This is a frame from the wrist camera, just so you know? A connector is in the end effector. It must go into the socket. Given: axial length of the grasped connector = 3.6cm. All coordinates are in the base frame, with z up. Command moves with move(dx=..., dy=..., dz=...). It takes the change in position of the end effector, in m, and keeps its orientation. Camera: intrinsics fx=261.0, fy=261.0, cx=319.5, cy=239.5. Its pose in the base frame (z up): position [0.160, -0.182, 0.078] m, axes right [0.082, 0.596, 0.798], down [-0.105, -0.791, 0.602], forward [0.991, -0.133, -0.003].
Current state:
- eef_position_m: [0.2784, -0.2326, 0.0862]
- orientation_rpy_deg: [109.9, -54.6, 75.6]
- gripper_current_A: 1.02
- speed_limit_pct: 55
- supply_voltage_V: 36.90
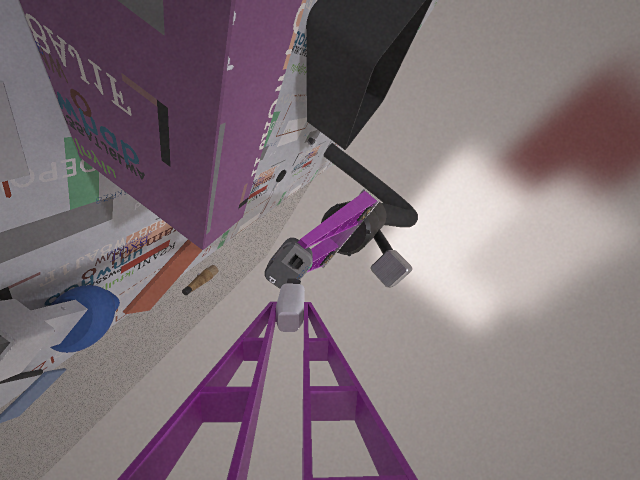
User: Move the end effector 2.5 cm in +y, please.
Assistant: move(dx=0.0000, dy=0.0250, dz=0.0000)
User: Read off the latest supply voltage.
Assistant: 36.90 V
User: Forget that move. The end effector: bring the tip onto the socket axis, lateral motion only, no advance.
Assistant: move(dx=-0.0009, dy=0.0040, dz=-0.0029)
